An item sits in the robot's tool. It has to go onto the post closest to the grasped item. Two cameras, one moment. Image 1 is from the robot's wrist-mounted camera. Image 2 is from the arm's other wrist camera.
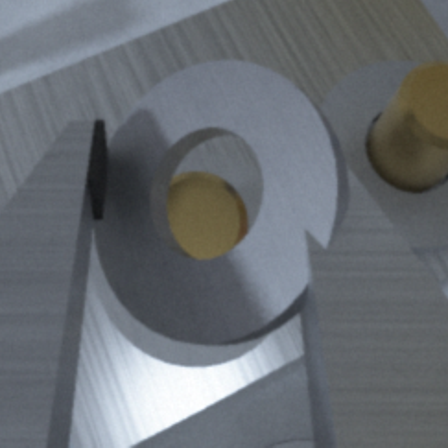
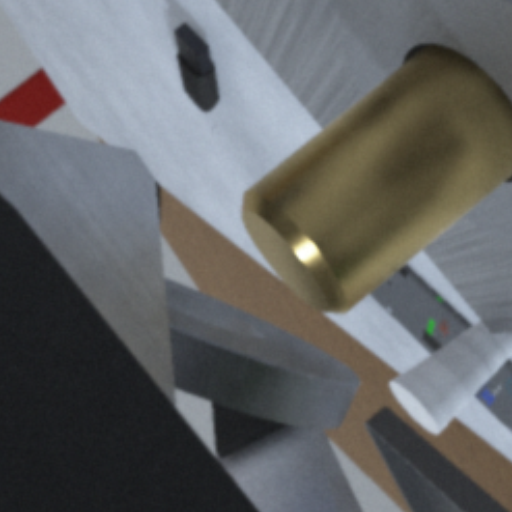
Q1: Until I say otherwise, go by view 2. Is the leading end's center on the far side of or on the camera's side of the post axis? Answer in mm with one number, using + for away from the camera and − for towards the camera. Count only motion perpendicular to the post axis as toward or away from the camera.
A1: -1.1

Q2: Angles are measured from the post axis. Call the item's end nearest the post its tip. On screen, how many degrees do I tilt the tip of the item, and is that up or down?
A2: 28°, down

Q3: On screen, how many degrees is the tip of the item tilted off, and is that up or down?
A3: 28°, up

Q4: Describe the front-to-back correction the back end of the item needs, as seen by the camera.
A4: Leaning toward the camera

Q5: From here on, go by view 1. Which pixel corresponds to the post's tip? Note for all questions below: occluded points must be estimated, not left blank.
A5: (196, 220)

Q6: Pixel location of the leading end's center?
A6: (220, 197)

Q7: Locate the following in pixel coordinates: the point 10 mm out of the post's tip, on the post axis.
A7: (196, 209)

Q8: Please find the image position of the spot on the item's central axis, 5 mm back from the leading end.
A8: (208, 192)

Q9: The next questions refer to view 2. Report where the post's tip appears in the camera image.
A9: (283, 261)

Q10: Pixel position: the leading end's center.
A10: (182, 301)

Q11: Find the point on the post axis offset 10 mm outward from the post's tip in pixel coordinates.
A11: (230, 304)

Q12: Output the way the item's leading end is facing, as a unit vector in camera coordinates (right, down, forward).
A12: [0.38, -0.92, -0.09]

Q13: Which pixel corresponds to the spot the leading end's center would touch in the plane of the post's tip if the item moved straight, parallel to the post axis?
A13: (264, 235)

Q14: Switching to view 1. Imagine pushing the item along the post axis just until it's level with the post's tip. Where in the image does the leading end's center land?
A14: (217, 215)

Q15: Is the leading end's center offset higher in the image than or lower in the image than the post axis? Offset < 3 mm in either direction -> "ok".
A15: ok

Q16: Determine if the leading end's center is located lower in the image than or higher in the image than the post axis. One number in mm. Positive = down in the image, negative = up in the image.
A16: -1.0
